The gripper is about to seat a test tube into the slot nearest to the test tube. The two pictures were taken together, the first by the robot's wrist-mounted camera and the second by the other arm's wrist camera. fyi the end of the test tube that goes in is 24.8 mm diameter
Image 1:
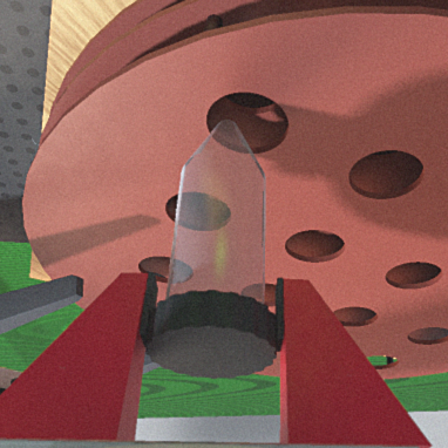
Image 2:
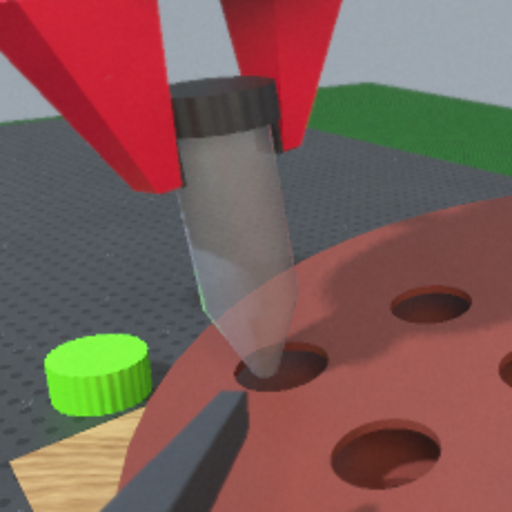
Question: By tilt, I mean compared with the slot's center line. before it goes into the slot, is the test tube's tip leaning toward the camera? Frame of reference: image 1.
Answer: no

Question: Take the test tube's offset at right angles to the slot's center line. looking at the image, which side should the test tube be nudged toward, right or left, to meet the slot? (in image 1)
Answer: right

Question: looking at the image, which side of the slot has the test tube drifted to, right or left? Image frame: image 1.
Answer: left

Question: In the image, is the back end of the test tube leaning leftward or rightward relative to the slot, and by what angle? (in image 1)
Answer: Rightward, 2°

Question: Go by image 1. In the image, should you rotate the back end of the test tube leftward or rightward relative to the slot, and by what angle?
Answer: Leftward, 2°

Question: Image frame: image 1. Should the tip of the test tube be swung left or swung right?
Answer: It should be swung right.
